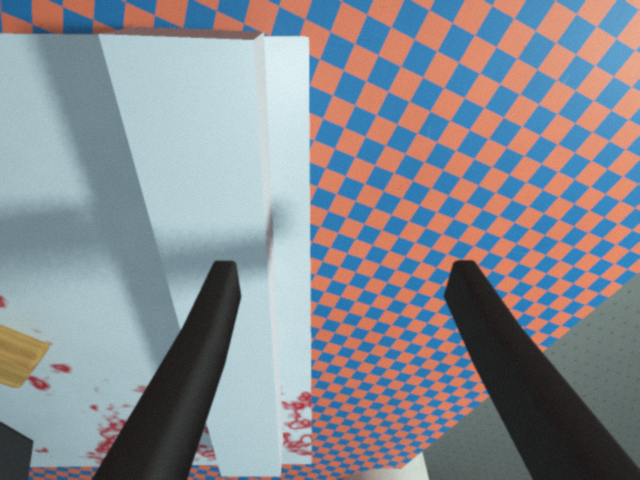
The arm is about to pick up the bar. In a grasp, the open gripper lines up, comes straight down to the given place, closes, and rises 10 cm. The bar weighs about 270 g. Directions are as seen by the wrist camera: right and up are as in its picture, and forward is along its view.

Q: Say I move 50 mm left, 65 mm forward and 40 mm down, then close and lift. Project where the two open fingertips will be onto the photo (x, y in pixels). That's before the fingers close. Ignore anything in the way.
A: (168, 345) and (303, 344)

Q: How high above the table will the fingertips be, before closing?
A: 21 mm

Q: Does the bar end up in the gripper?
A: Yes

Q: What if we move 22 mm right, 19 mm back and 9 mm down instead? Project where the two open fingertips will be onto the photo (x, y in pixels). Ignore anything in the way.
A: (304, 321) and (553, 320)

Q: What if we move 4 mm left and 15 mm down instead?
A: (226, 326) and (435, 325)

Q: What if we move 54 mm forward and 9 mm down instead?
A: (265, 286) and (407, 286)

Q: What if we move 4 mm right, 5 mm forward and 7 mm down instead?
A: (253, 300) and (452, 300)

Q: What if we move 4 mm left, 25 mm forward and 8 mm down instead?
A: (242, 292) and (414, 292)

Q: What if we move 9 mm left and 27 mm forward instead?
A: (232, 272) and (401, 272)

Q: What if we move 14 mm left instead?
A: (196, 280) and (405, 280)

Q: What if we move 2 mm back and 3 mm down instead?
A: (237, 290) and (450, 290)
